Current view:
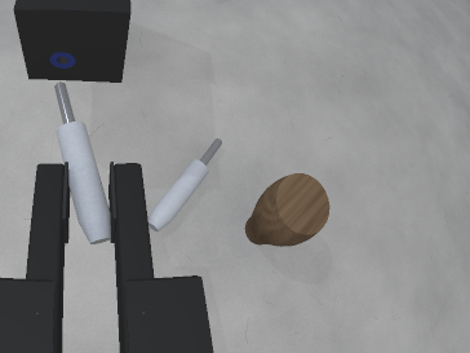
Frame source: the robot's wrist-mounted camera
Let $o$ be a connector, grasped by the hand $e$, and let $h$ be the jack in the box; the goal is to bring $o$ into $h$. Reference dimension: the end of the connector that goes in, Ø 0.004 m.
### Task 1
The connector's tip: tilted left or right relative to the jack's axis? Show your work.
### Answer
Tip at (59, 84)
50 mm back along its center line: (96, 225)
If it were straight, that would be at (44, 229)
The difference has a component of 50.7 px right
At about 3.47 px/mm, that's 50.7 / 3.47 = 14.6 mm
Its back end leans asin(14.6 / 50) = 17° that way, so its tip points left
Answer: left
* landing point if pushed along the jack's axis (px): (62, 60)
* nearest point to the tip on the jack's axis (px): (59, 84)
